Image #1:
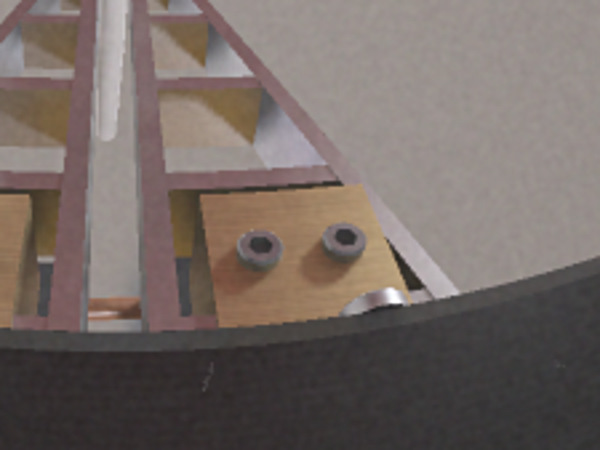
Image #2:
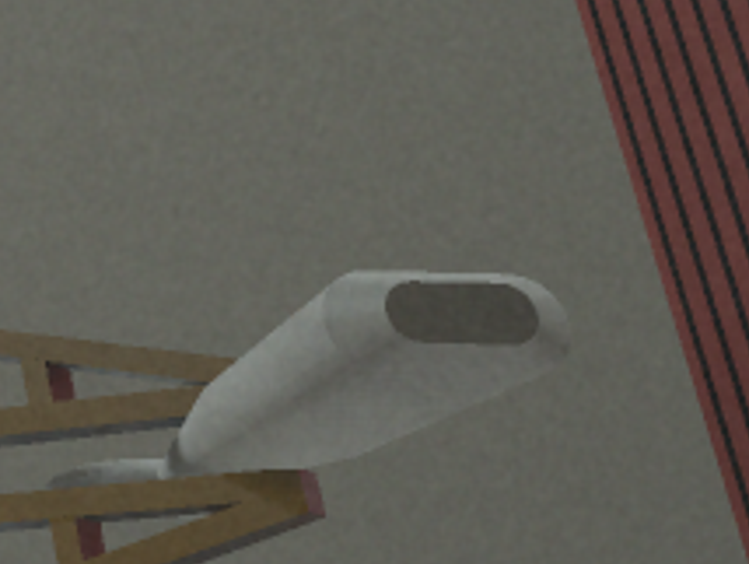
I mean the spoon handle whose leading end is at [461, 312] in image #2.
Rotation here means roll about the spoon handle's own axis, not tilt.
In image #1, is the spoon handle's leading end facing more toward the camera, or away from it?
Away
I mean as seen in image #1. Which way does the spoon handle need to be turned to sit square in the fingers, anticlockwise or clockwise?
Clockwise
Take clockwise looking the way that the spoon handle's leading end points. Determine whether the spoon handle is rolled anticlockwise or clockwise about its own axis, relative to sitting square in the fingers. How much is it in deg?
5° anticlockwise
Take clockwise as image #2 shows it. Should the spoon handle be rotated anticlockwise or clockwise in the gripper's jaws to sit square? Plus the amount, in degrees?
5° anticlockwise
